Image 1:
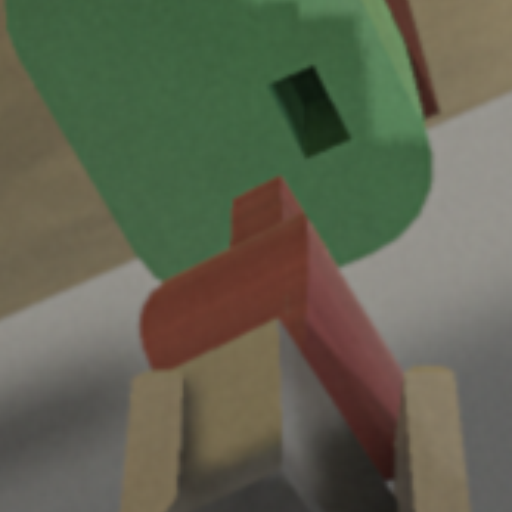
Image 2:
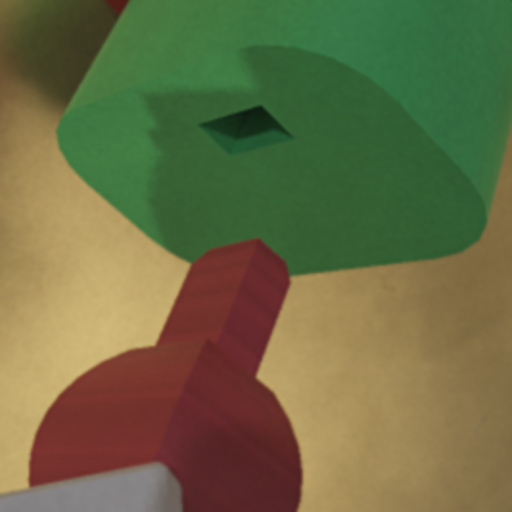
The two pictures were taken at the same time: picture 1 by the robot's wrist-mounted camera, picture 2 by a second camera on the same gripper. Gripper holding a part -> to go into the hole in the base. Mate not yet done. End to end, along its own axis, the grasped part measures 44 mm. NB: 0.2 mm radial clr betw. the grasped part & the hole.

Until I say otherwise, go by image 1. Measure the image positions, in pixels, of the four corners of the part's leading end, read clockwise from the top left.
[243, 193], [280, 174], [316, 232], [280, 249]
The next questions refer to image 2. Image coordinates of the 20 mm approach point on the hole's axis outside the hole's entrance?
[173, 293]
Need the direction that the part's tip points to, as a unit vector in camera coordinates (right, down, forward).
[0.40, -0.72, 0.57]
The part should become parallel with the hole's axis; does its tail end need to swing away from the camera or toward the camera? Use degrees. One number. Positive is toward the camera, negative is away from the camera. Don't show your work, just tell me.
-1.3
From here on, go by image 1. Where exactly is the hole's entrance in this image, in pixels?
[309, 112]
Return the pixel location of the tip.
[280, 212]
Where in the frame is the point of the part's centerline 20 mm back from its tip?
[284, 352]
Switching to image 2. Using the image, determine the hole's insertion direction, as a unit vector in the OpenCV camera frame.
[0.40, -0.73, 0.55]
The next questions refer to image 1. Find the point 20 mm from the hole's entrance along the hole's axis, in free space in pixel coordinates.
[314, 216]
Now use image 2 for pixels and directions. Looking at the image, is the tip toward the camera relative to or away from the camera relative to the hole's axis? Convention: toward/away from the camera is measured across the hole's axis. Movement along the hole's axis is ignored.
away
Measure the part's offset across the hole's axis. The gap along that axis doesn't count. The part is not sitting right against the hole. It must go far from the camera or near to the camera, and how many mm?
Near to the camera, by 1 mm.
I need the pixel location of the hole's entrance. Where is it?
[245, 131]
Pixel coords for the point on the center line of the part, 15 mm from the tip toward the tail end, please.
[190, 393]
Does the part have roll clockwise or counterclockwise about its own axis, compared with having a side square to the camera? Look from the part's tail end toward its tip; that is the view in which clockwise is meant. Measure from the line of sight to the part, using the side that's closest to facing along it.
clockwise
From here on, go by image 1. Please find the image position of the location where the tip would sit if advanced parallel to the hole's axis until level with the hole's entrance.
[280, 147]
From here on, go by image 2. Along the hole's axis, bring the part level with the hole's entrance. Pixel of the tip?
[288, 153]
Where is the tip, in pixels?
[246, 255]
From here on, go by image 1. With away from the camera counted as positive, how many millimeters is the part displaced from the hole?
4 mm
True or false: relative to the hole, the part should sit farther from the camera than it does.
False
